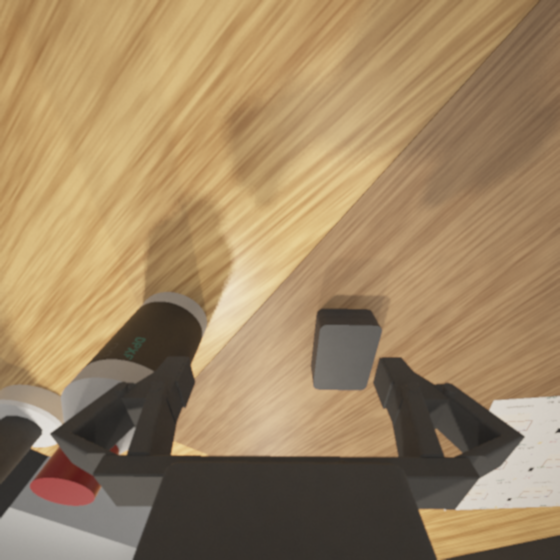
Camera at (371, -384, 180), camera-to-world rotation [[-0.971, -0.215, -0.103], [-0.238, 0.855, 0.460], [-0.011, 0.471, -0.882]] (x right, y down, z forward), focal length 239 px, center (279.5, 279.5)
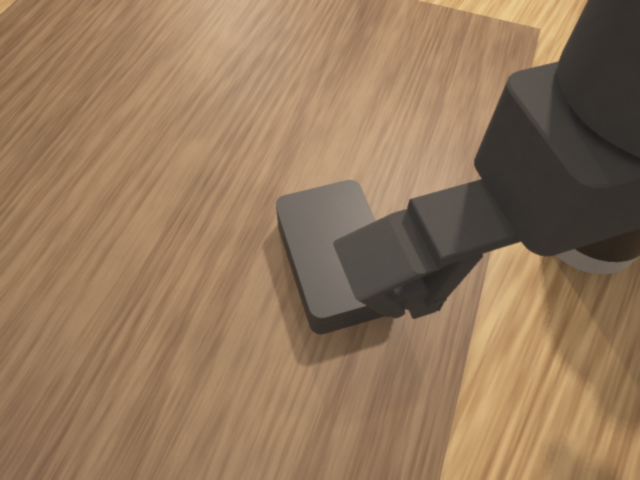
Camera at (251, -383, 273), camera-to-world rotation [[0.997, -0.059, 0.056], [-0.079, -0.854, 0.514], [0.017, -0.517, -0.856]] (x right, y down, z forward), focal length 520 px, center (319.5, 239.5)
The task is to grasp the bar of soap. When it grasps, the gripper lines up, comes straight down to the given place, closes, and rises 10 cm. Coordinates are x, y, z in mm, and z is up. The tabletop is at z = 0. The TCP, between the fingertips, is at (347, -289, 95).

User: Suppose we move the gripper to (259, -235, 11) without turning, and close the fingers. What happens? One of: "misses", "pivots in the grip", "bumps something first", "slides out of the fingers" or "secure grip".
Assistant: secure grip
